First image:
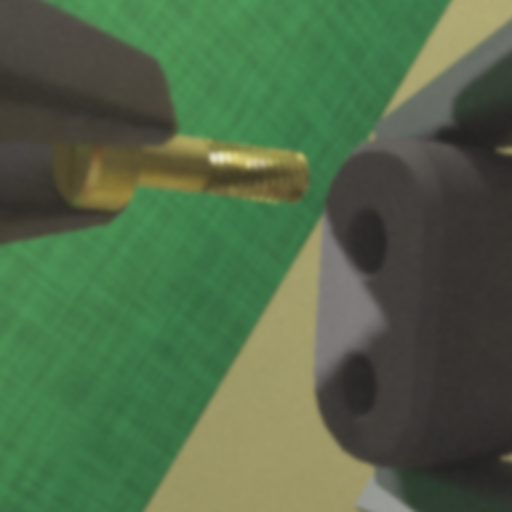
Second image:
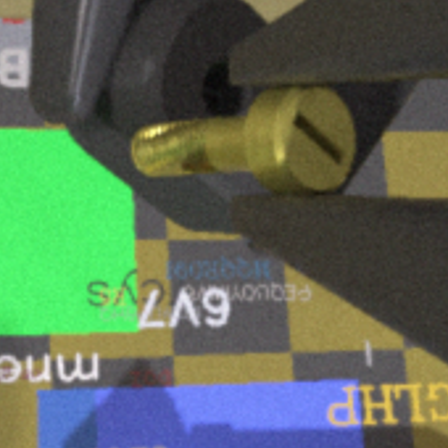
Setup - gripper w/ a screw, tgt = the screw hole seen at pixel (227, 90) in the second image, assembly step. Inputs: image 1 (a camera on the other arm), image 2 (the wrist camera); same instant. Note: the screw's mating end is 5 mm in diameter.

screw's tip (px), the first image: (295, 178)
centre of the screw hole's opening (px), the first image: (365, 243)
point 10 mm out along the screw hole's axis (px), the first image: (269, 238)
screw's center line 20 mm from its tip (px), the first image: (102, 152)
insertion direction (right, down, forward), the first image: [0.79, -0.03, 0.61]
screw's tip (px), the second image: (151, 150)
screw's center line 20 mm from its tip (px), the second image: (297, 140)
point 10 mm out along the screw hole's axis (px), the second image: (296, 88)
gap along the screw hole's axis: 0.1 cm
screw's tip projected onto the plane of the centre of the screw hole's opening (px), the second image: (143, 150)
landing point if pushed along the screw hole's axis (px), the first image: (306, 179)
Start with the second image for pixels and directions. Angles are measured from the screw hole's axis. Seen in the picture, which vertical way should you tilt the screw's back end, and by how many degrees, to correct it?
Down, 3°
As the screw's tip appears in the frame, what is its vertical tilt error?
Tip tilted down
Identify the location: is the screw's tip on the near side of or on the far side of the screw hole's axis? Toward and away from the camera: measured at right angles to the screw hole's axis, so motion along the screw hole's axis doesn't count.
near side
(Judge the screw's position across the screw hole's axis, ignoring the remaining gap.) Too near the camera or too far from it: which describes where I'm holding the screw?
Too near the camera.
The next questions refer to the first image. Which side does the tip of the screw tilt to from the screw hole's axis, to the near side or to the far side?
far side
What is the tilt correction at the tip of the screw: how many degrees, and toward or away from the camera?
3° toward the camera
